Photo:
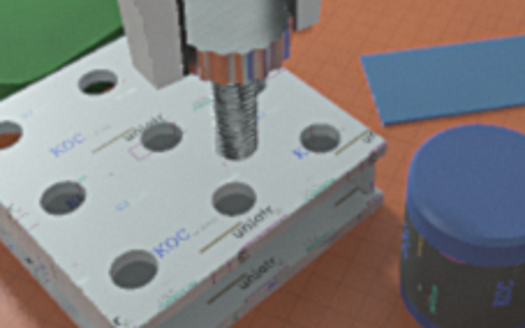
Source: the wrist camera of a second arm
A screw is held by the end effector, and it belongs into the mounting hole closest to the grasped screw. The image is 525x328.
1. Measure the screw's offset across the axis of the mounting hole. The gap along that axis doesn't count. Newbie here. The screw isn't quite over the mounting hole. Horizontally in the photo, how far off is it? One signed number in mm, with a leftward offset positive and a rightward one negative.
-3 mm
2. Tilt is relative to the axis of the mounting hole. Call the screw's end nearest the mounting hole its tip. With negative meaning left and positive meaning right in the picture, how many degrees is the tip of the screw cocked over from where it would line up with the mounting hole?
-2°
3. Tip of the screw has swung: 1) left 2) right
1
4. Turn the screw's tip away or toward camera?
away
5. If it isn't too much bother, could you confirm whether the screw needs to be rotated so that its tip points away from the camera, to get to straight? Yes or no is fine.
Yes
